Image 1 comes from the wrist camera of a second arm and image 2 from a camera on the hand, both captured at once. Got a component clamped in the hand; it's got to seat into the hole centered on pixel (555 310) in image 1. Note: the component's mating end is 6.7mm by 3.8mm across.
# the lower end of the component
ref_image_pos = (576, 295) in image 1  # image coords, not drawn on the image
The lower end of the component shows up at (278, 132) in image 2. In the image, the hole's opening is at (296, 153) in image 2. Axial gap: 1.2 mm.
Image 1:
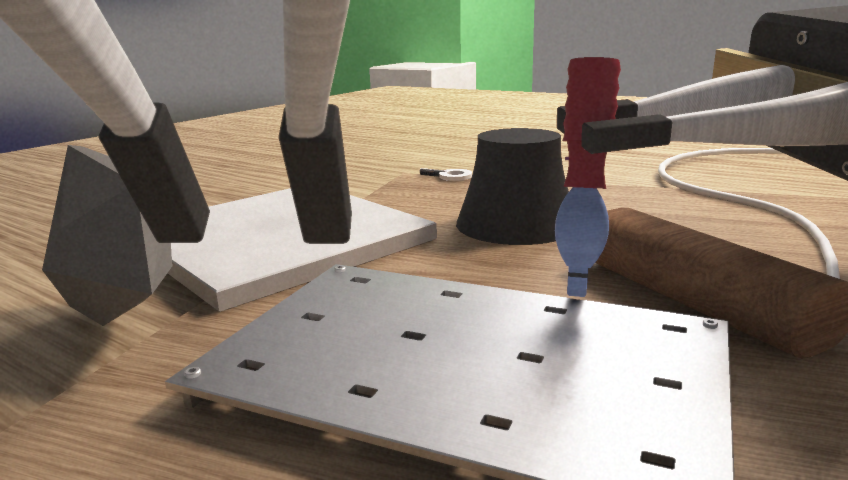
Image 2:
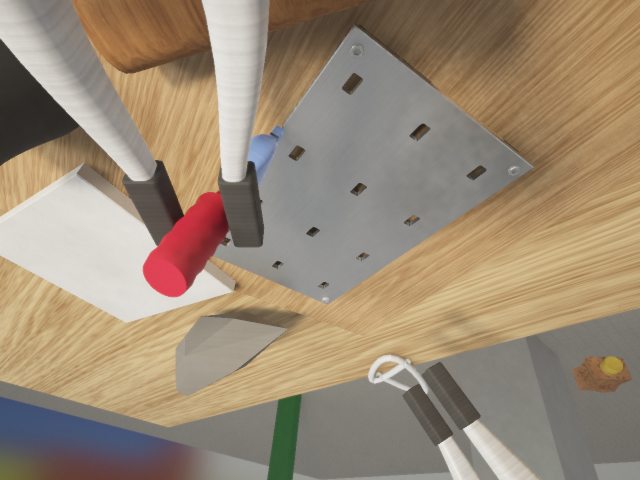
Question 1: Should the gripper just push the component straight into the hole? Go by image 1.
No. Tilt the component's back end 14° towards the camera, pivoting on its tip. Twist it 10° clockwise, as seen from its back end. Shift the component 6.9 mm left and 10.5 mm towards the camera. Then push it straight in.
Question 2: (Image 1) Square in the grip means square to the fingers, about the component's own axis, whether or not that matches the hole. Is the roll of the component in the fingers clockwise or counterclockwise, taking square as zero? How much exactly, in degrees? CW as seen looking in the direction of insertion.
24° clockwise
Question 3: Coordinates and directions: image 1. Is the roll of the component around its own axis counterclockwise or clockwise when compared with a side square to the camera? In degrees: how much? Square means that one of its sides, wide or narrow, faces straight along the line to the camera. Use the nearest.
1° counterclockwise
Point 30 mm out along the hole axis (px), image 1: (558, 227)
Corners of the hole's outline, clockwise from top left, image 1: (545, 305), (567, 309), (564, 314), (542, 311)
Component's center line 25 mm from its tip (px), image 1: (581, 225)
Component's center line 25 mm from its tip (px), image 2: (253, 165)
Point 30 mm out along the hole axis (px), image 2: (287, 202)
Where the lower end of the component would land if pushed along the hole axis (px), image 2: (278, 131)
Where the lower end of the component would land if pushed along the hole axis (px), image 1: (576, 298)
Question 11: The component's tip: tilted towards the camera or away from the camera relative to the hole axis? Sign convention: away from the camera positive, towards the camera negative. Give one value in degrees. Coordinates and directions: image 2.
4
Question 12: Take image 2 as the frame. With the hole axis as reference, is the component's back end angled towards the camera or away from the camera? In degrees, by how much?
4° towards
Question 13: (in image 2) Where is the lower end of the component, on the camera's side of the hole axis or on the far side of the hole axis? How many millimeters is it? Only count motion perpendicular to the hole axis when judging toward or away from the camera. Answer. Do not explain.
8.6 mm to the camera's side
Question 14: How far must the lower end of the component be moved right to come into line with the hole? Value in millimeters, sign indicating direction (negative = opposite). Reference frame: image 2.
9.2
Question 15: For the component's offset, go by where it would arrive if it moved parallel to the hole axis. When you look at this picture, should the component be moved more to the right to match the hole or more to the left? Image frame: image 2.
right
